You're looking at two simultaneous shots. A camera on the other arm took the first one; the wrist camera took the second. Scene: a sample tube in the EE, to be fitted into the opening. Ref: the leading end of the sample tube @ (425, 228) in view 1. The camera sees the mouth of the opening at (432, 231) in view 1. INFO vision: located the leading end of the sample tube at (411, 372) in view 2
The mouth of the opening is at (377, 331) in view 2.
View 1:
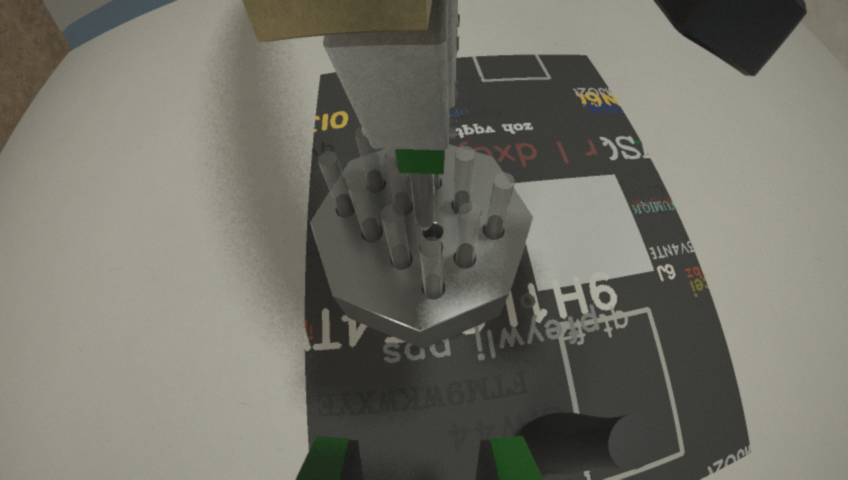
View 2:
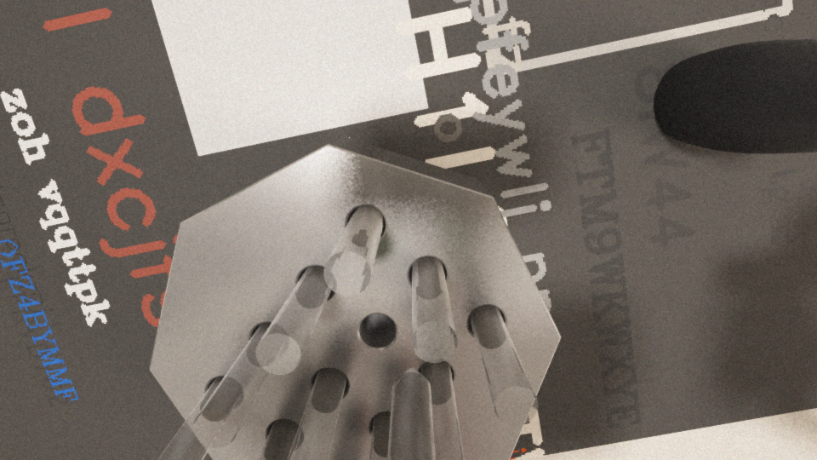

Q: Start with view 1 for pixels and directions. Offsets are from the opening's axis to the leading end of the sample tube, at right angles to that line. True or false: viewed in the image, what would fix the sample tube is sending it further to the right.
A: True
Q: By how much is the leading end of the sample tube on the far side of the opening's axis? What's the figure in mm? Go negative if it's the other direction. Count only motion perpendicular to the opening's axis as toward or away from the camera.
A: -9
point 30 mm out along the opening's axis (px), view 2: (369, 387)
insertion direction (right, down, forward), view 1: [0.05, 0.48, 0.87]
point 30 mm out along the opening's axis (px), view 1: (431, 197)
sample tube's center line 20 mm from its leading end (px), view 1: (423, 203)
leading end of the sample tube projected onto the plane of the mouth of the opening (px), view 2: (411, 338)
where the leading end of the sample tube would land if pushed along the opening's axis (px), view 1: (427, 247)
